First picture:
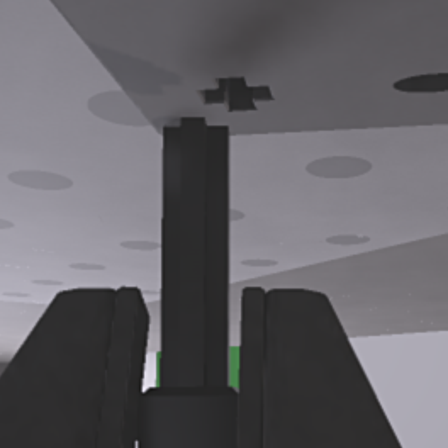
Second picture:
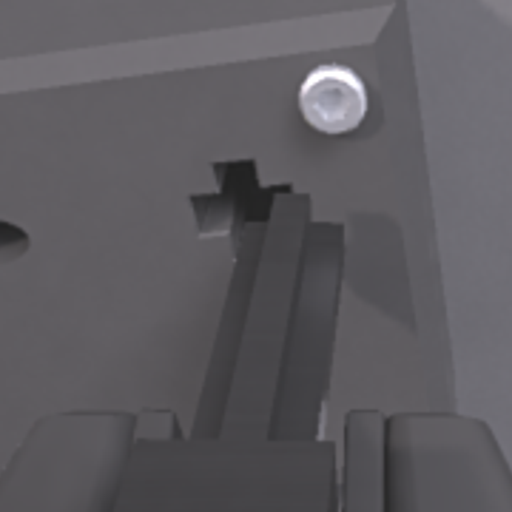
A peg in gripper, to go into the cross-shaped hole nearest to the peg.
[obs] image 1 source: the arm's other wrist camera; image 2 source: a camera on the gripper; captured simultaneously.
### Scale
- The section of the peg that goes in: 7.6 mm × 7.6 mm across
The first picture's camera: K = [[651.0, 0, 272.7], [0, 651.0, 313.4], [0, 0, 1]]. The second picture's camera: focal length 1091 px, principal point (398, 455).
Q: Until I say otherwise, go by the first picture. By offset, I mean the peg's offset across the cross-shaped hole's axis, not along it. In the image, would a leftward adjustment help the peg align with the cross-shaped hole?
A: No

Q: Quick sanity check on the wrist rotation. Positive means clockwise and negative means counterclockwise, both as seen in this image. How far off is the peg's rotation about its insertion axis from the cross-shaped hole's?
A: 8°
